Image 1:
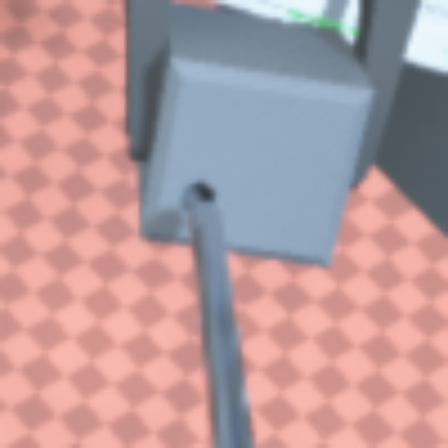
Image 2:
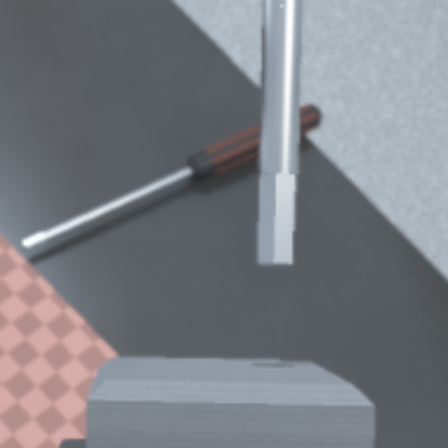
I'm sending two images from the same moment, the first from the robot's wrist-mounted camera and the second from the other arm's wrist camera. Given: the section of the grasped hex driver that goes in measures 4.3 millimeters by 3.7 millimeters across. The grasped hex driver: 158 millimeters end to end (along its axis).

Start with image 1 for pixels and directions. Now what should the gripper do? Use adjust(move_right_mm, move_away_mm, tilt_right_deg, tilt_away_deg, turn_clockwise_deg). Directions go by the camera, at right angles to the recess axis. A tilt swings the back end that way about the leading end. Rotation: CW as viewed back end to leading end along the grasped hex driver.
adjust(-0.6, 1.2, 0, 0, -14)
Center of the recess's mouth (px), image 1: (198, 199)
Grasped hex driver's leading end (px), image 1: (204, 215)
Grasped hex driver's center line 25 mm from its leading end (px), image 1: (212, 281)
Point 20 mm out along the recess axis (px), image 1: (203, 246)
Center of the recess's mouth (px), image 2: (272, 364)
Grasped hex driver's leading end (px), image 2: (275, 265)
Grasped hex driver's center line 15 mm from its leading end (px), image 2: (279, 129)
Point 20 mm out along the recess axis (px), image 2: (277, 188)
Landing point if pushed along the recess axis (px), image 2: (272, 366)
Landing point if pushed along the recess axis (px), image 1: (201, 190)
